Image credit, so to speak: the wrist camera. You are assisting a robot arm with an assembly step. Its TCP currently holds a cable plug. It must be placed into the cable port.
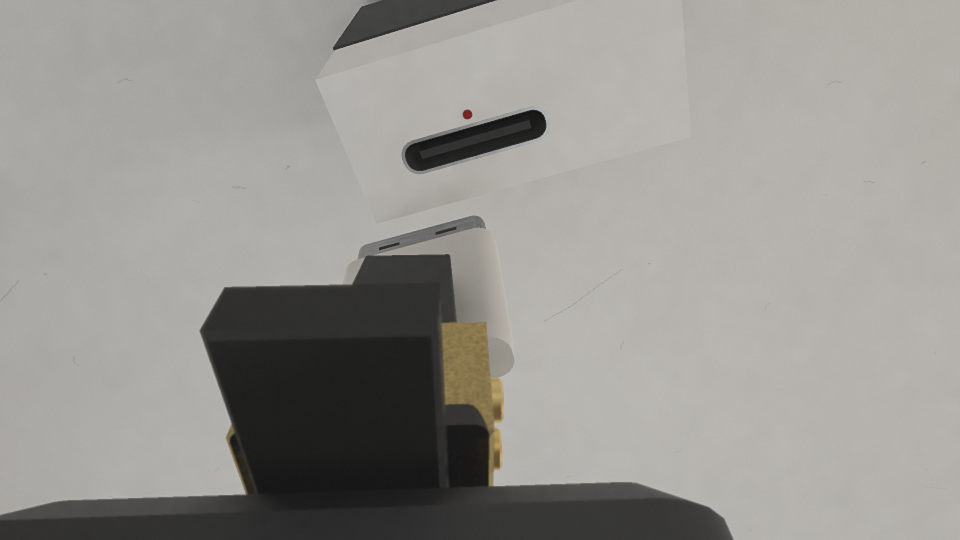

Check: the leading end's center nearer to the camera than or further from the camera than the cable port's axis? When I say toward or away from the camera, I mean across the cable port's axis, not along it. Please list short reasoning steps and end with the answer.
Leading end at (422, 240), cable port at (475, 141)
Gap along the axis ≈ 0.6 mm
Pushed straight in, it lands at (422, 239)
Its miss has a component of 96.4 px further from the camera
Scale that way ≈ 4.1 px/mm
Offset = 96.4 / 4.1 = 23.5 mm
Answer: further
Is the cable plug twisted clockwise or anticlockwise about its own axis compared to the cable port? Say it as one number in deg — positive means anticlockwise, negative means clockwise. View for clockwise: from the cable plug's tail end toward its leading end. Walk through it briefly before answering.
Across its leading end, its midline runs from (360, 256) to (484, 223)
Matched to the cable port, that would run from (360, 257) to (484, 223)
So it's rolled about 0°
Answer: 0
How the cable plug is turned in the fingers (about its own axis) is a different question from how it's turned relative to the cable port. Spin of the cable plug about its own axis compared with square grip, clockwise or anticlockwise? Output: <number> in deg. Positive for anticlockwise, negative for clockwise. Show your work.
Across its leading end, its midline runs from (360, 256) to (484, 223)
Square in the fingers, that would run from (356, 242) to (486, 238)
So it's rolled about 15° anticlockwise
Answer: 15
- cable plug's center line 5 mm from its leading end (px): (421, 251)
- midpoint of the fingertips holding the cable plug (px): (412, 309)
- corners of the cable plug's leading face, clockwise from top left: (356, 246), (481, 212), (487, 234), (365, 267)
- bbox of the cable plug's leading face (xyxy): [356, 212, 487, 267]
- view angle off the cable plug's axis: 30°
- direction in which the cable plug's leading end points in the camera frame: [-0.06, -0.55, 0.84]
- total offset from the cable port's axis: 26.7 mm
